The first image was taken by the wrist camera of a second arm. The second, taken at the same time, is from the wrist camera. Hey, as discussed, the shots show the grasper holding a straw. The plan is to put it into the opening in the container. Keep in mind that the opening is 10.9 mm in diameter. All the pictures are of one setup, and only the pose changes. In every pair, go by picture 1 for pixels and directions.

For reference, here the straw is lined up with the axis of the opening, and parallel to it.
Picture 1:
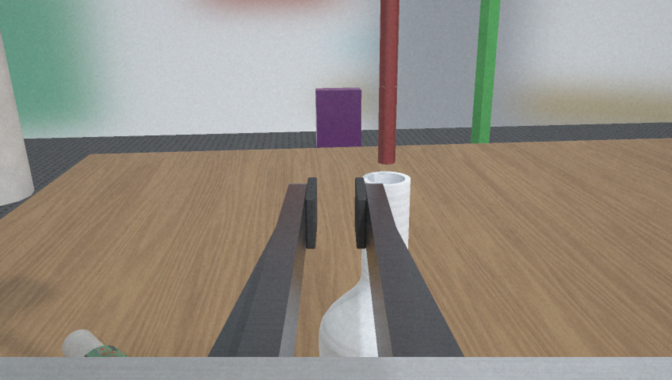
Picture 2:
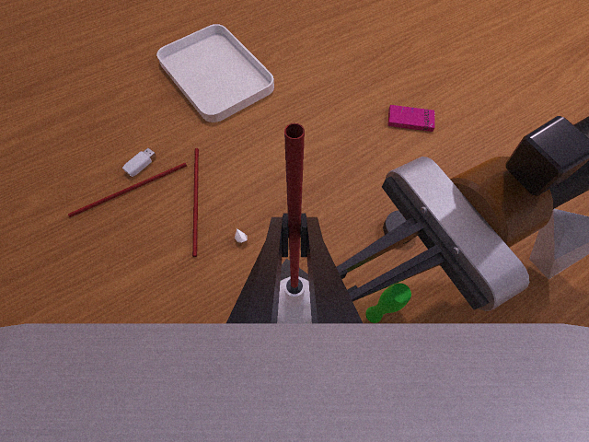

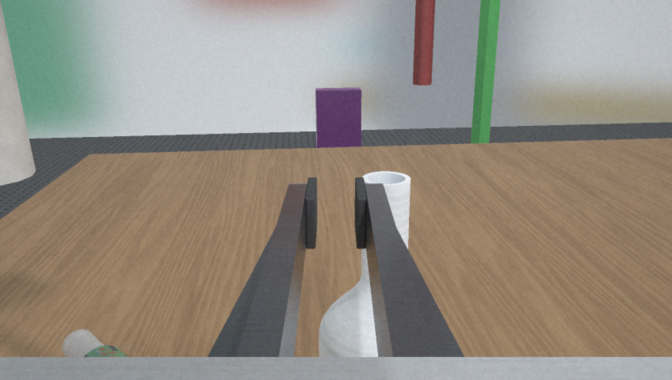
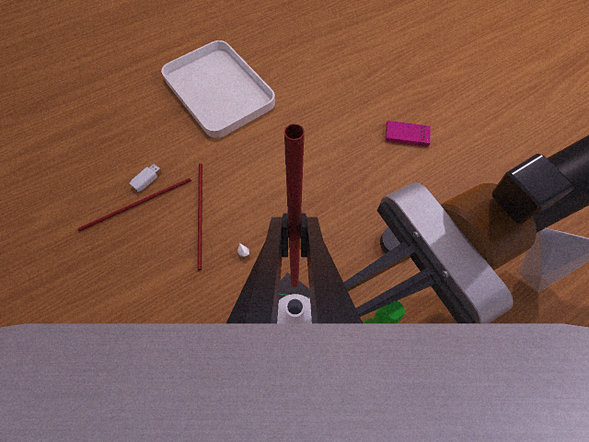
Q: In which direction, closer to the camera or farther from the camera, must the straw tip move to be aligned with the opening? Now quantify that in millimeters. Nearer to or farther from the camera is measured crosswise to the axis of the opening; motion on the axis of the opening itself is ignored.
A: Farther, 3.2 mm
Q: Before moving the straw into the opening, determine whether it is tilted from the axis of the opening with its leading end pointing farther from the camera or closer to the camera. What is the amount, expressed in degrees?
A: 0.0 degrees
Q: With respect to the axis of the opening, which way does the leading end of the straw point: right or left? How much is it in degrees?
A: 0.0 degrees
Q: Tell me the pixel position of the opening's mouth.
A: [386, 178]
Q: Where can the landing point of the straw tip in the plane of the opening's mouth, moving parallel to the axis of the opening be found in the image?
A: [418, 182]
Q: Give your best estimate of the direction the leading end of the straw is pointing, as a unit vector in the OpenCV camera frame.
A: [0.01, 0.95, 0.32]

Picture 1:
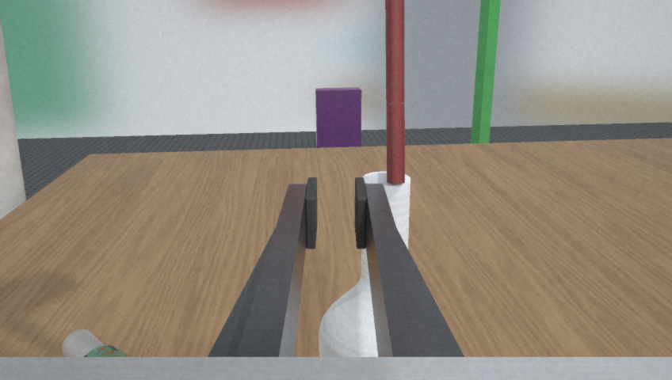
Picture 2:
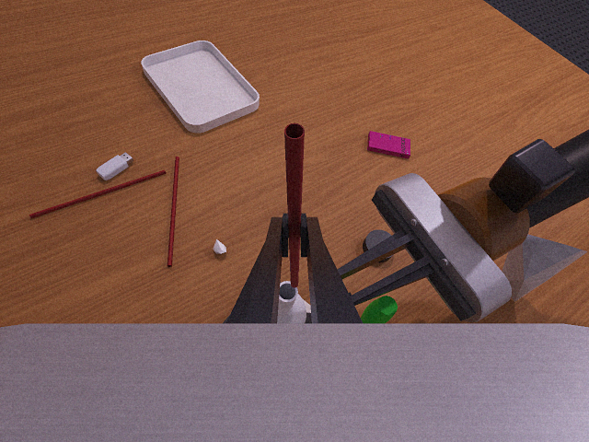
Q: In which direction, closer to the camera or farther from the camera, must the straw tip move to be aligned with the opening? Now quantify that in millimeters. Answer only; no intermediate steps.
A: Farther, 6.1 mm
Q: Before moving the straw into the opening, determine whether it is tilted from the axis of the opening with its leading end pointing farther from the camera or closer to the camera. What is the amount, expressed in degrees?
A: Closer, 8.2 degrees
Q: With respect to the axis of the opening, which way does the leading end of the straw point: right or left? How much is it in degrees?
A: Right, 1.8 degrees
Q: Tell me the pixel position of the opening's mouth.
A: [386, 178]
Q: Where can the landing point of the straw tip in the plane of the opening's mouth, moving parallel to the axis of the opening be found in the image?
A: [395, 184]
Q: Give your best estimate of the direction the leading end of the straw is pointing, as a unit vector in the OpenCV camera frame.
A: [0.03, 0.98, 0.17]
